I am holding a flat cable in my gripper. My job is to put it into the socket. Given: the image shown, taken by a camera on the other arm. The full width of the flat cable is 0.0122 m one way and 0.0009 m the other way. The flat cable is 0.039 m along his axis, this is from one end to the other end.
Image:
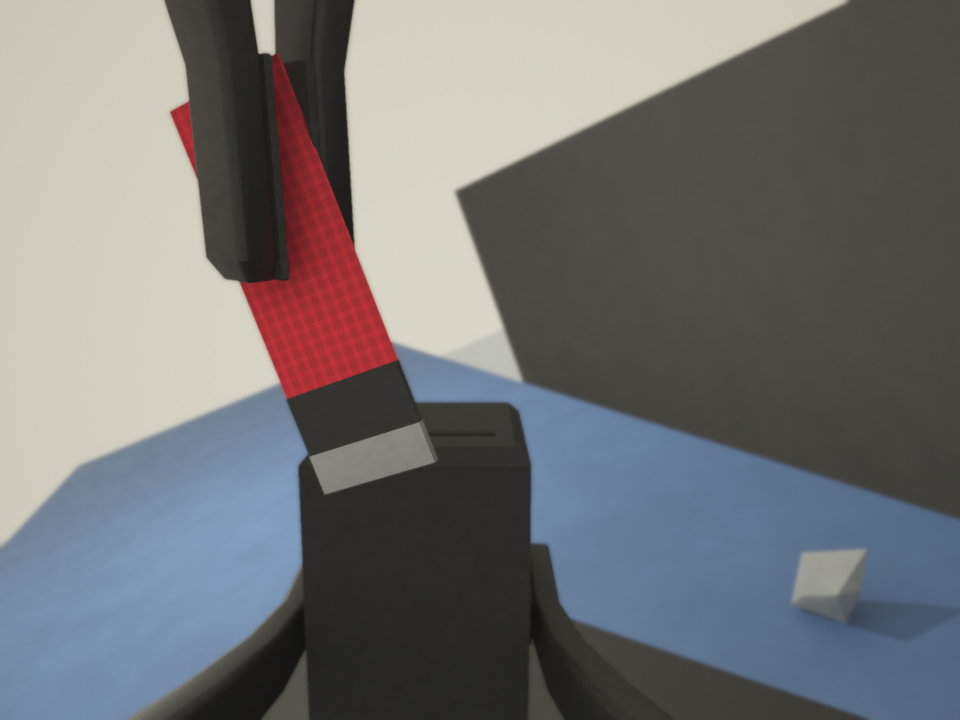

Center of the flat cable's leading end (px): (380, 477)
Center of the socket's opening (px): (446, 433)
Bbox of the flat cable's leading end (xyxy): [324, 459, 437, 494]
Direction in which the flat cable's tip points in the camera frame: [0.35, 0.93, 0.10]
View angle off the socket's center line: 75°
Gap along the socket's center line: 3 mm
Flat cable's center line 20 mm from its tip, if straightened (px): (374, 265)
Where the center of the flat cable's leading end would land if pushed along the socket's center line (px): (380, 508)

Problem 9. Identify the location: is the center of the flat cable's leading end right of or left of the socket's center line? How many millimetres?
Left, 7 mm

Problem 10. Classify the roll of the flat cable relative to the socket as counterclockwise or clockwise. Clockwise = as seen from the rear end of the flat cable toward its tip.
Clockwise

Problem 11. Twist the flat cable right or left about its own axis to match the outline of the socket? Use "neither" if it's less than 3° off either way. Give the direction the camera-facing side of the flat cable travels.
Right

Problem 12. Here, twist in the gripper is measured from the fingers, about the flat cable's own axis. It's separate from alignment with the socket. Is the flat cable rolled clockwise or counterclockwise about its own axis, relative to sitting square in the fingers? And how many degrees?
Counterclockwise, 25°

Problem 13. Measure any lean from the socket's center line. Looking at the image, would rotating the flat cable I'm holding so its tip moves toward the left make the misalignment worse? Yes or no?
No

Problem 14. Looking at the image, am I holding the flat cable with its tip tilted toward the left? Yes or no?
No

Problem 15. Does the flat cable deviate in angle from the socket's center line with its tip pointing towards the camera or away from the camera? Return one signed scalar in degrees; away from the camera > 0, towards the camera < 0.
-5

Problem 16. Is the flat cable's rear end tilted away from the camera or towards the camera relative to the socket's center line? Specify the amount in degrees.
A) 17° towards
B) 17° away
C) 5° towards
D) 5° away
D

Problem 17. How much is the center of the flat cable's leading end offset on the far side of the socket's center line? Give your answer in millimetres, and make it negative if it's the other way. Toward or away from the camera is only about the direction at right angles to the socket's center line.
-26
